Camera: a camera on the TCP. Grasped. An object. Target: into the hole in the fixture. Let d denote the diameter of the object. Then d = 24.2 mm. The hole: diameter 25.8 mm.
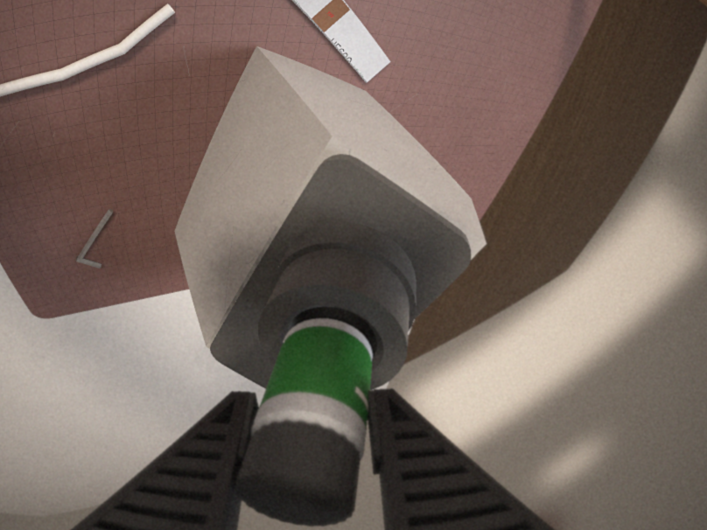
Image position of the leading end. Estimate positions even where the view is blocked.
(327, 349)

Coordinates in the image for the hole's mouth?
(330, 346)

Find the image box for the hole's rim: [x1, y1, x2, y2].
[286, 311, 376, 376]

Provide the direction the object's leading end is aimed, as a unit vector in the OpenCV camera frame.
[0.15, -0.45, 0.88]

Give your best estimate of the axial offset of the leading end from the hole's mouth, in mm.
3

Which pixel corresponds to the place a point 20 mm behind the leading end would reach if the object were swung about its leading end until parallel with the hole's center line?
(311, 408)

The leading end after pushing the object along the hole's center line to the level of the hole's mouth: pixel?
(330, 341)

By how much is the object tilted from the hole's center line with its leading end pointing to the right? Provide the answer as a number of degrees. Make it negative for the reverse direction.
-2

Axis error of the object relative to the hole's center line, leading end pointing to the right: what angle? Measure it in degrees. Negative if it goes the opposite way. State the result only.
-2

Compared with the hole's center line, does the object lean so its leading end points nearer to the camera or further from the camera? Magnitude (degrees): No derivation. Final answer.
5 degrees further

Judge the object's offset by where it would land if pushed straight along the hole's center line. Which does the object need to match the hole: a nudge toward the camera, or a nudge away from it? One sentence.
It needs a nudge away from the camera.

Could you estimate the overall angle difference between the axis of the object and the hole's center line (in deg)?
6
